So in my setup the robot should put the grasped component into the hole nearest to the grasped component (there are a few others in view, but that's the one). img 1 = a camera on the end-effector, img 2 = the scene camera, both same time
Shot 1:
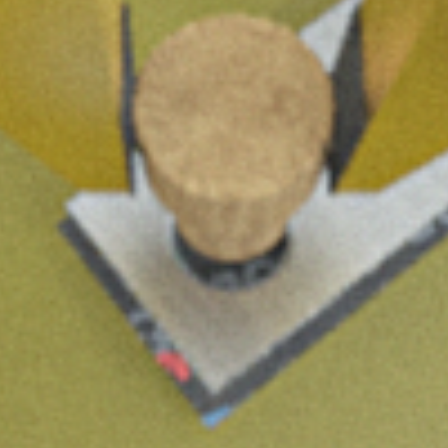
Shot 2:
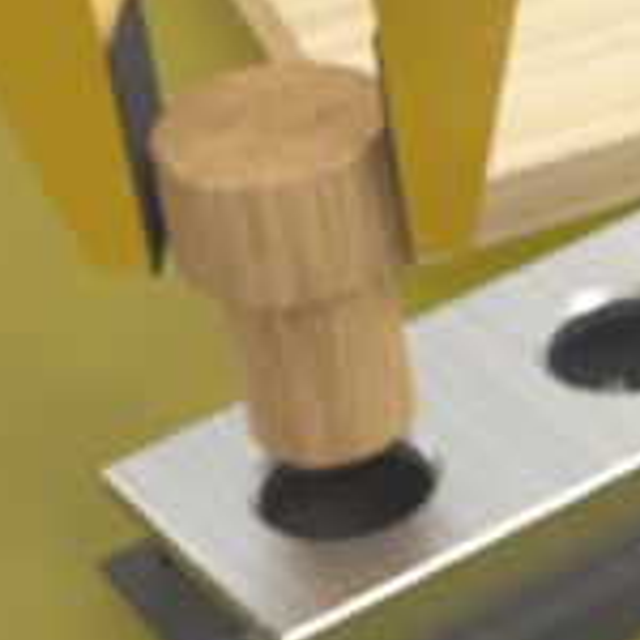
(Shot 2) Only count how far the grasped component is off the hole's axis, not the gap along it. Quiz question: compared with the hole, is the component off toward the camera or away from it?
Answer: Away from it
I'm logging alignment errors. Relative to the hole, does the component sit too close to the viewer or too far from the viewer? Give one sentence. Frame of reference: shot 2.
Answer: It sits too far from the viewer.
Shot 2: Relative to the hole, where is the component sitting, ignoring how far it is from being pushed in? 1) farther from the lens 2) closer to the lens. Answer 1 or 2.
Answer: 1
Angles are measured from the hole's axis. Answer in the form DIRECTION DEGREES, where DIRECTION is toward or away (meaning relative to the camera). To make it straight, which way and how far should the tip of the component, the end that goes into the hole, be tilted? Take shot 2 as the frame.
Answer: away 3
